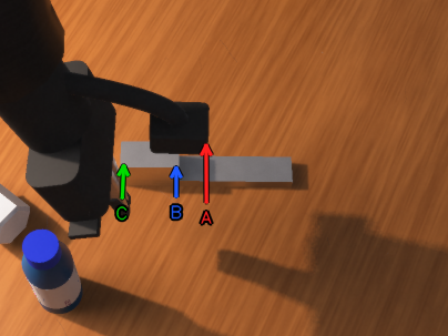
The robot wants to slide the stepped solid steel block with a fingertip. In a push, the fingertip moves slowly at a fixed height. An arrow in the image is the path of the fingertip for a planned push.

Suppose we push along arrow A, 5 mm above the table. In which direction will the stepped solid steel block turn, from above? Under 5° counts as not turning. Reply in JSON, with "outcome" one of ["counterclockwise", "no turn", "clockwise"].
{"outcome": "counterclockwise"}
